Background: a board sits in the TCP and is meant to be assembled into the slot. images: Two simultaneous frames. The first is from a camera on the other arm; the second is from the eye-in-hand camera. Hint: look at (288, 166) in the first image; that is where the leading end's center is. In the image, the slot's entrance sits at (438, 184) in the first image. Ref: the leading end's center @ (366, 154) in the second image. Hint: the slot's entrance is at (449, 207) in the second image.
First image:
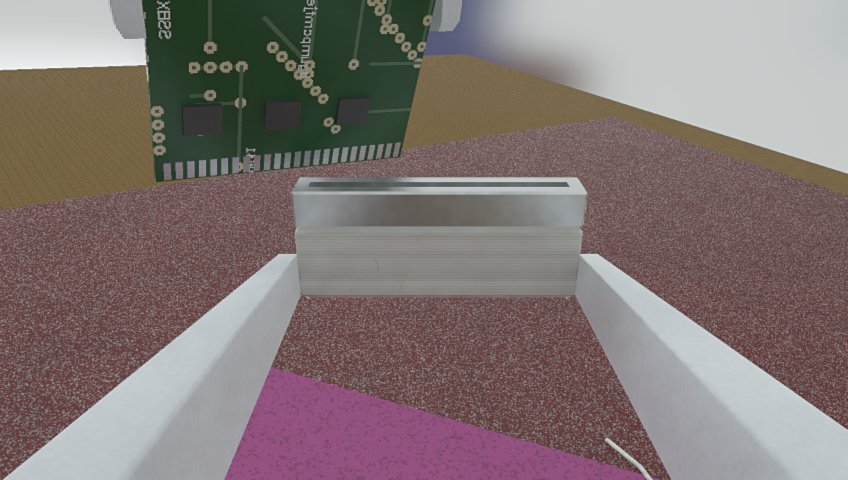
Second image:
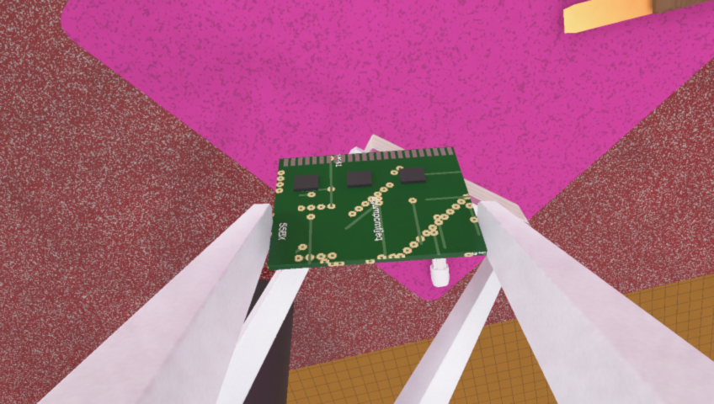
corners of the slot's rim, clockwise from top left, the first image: (310, 182), (567, 182), (569, 186), (307, 186)
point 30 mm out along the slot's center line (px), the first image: (440, 21)
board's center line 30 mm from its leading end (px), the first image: (302, 19)
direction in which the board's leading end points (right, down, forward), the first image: [-0.21, 0.75, 0.62]
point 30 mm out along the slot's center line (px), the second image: (464, 256)
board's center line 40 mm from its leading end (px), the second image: (377, 257)
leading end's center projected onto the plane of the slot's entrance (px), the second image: (366, 152)
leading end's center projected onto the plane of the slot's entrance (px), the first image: (289, 176)
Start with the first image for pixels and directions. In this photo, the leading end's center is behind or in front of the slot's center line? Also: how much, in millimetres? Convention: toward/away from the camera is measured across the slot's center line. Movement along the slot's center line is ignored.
behind, 7 mm
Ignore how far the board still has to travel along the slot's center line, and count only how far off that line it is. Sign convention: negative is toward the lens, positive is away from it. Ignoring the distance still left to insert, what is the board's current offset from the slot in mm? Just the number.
7
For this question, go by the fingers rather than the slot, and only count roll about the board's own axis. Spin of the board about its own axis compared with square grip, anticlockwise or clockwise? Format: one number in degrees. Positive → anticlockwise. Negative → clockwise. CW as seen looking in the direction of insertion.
+2
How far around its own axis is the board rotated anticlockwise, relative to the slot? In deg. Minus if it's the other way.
+29
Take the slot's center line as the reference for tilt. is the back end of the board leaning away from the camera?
no
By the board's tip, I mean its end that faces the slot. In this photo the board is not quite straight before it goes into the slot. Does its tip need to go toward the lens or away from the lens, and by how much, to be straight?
Toward the lens, 15°
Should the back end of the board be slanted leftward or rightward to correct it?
It should be slanted leftward.
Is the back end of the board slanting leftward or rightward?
It slants rightward.
